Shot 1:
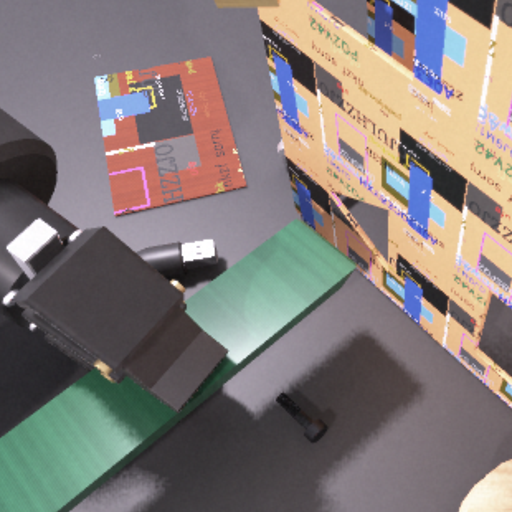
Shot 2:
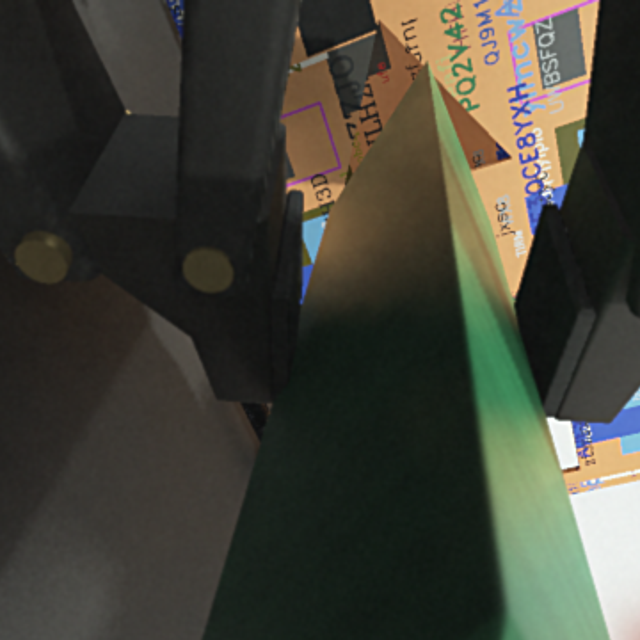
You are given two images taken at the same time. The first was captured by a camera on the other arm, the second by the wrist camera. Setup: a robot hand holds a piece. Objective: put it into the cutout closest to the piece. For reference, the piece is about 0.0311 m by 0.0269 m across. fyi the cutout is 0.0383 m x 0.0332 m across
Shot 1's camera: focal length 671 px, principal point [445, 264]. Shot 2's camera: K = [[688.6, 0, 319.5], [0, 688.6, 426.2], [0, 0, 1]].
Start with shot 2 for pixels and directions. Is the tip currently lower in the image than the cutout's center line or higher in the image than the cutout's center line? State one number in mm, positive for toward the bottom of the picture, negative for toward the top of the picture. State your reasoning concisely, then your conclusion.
Tip at [414, 166], cutout at [409, 136]
Gap along the axis ≈ 17.0 mm
Pushed straight in, it lands at [411, 145]
Its miss has a component of 9.6 px toward the bottom of the picture
Scale that way ≈ 5.12 px/mm
Offset = 9.6 / 5.12 = 1.9 mm
Answer: +1.9

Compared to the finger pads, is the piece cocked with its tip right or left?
Right

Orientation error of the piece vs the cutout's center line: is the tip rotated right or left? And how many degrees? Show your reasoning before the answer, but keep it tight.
Tip at [414, 166]
50 mm back along its center line: [417, 269]
If it were straight, that would be at [433, 263]
The difference has a component of 15.9 px left
At about 7.84 px/mm, that's 15.9 / 7.84 = 2.0 mm
Its back end leans asin(2.0 / 50) = 2° that way, so its tip points right
Answer: Right, 2°

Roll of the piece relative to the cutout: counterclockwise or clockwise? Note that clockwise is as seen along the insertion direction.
Clockwise

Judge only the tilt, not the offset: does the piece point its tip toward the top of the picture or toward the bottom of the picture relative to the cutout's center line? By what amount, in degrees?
Up, 1°
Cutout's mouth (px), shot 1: [366, 224]
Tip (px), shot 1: [333, 256]
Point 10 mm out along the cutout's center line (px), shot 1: [345, 240]
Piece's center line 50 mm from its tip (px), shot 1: [212, 352]
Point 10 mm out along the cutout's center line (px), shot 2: [411, 147]
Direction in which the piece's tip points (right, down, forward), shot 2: [0.11, -0.57, 0.81]
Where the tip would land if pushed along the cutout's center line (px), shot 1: [370, 228]

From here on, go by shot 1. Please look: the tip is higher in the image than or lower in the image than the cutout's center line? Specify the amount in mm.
Lower, 1.8 mm
